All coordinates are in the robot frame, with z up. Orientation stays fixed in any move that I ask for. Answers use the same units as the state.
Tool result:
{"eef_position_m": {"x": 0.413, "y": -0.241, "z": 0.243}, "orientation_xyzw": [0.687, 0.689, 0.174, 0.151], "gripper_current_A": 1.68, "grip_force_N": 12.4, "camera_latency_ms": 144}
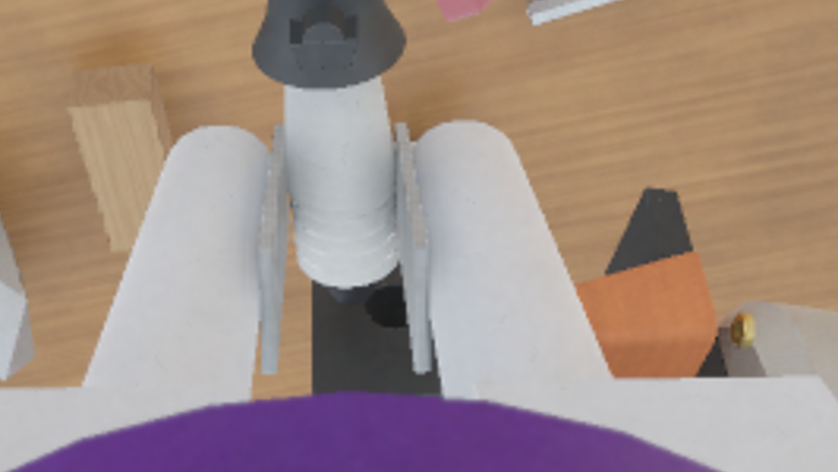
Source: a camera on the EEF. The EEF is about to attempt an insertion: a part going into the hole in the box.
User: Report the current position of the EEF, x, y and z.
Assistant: {"x": 0.413, "y": -0.241, "z": 0.243}
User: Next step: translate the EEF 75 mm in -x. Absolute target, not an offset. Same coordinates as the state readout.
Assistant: {"x": 0.338, "y": -0.241, "z": 0.243}
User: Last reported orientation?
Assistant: [0.687, 0.689, 0.174, 0.151]
